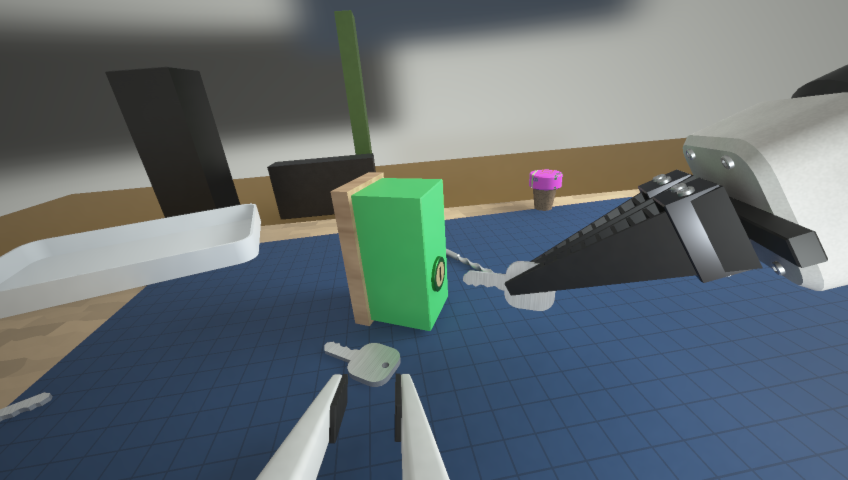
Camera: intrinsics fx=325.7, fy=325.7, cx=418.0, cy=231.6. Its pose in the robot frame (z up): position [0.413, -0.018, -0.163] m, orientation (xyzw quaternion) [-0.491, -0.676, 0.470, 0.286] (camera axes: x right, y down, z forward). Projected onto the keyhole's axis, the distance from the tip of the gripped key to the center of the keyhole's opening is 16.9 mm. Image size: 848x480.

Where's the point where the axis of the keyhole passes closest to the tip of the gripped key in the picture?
(467, 277)
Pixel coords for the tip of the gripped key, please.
(463, 277)
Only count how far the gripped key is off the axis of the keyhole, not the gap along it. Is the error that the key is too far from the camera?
No
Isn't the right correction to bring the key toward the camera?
No
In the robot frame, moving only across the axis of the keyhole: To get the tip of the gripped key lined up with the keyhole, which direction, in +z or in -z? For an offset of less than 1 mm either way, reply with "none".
-z
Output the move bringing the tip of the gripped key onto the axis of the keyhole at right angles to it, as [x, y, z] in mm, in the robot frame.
[-10.1, 0.0, -5.8]
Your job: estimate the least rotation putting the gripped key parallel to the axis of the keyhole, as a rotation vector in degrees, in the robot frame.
[1, 0, -2]
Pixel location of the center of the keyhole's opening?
(440, 274)
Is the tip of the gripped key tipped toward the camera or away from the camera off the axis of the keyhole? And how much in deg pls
toward, 2 degrees
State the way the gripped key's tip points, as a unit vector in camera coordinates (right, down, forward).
[-0.95, -0.07, 0.32]
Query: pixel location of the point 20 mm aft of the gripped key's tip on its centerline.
(500, 282)
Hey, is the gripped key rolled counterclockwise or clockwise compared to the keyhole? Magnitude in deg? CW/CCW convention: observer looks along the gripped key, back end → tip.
Can't tell exactly from this view: somewhere between 27 degrees clockwise and 3 degrees counterclockwise. I'd look again from closer, or from another side.
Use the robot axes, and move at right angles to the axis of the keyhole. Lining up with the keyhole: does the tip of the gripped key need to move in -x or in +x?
-x
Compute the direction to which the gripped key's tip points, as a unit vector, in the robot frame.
[0.04, -1.00, 0.01]
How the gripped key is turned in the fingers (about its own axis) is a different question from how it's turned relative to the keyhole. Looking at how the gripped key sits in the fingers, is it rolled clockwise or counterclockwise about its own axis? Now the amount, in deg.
Hard to tell from this view: somewhere between 18 degrees clockwise and 12 degrees counterclockwise. I'd look again from closer, or from another side.
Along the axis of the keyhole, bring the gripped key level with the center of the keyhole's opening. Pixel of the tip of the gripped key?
(434, 274)
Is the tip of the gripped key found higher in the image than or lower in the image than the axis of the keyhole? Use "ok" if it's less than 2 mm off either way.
ok
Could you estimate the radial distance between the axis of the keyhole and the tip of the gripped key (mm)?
11.7 mm
